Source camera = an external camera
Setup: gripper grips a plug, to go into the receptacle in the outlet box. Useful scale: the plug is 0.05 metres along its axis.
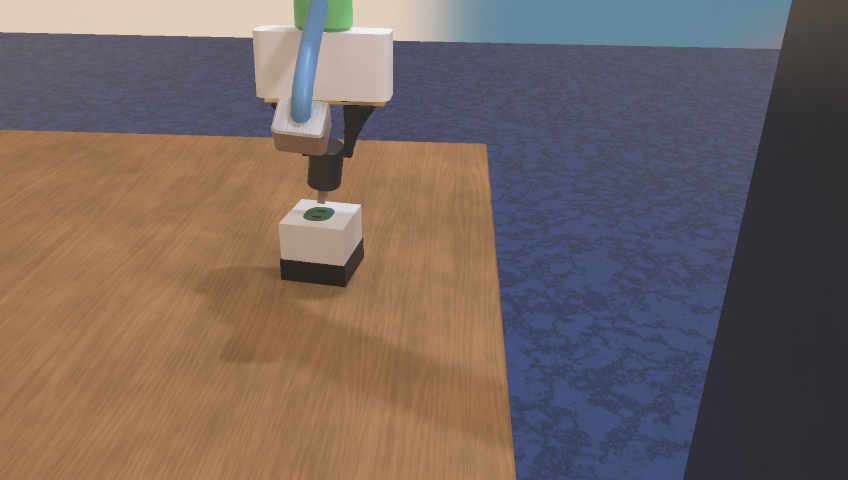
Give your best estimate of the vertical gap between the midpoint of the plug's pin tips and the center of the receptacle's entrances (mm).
12.7

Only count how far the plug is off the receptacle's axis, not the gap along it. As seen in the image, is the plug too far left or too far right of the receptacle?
Too far right

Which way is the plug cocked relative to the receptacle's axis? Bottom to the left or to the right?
left

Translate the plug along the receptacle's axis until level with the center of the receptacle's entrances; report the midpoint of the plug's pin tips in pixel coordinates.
[323, 213]

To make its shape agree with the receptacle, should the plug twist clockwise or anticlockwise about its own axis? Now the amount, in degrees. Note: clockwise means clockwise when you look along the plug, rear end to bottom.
Unclear from this view: somewhere between 26° clockwise and 2° anticlockwise. I'd look again from closer, or from another side.

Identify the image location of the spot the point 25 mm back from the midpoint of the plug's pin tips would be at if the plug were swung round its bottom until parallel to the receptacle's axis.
[321, 172]

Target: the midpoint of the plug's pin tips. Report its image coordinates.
[322, 200]

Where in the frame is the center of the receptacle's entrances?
[319, 213]

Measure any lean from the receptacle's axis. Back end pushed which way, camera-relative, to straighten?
Away from the camera.

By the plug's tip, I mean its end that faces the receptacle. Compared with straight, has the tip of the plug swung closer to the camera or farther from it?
farther

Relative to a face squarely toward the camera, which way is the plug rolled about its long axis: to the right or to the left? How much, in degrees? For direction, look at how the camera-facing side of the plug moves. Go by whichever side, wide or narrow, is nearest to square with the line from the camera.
Can't tell exactly from this view: probably between 15° left and 13° right. A closer look or another angle would help.

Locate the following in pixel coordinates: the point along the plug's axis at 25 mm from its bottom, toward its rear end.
[324, 173]
